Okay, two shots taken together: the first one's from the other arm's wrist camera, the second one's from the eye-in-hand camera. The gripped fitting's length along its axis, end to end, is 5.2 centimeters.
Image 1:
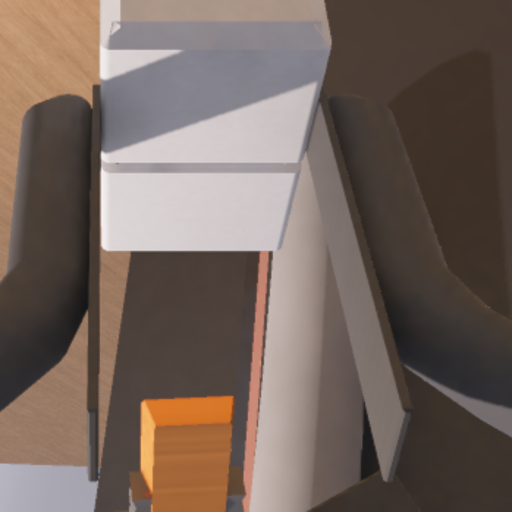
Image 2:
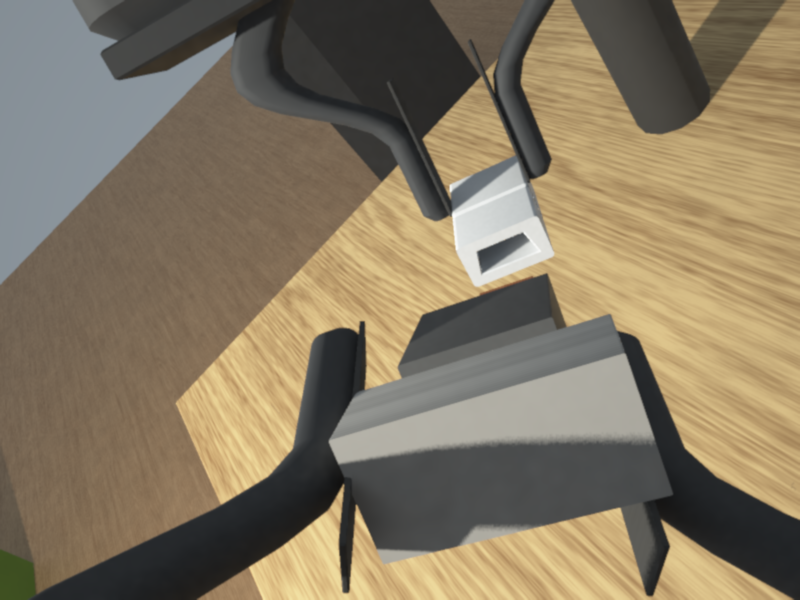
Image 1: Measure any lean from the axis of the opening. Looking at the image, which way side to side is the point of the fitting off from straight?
Left
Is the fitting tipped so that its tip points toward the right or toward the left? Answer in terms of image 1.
Its tip points toward the left.
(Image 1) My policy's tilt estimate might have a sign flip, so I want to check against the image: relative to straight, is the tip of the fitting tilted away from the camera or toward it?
The tip is tilted away from the camera.
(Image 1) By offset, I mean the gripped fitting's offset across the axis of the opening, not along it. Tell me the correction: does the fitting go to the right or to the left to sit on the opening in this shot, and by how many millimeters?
To the left, 2.7 millimeters
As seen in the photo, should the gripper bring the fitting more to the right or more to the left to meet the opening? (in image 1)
It should bring it more to the left.
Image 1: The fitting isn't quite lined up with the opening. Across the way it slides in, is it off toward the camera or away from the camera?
toward
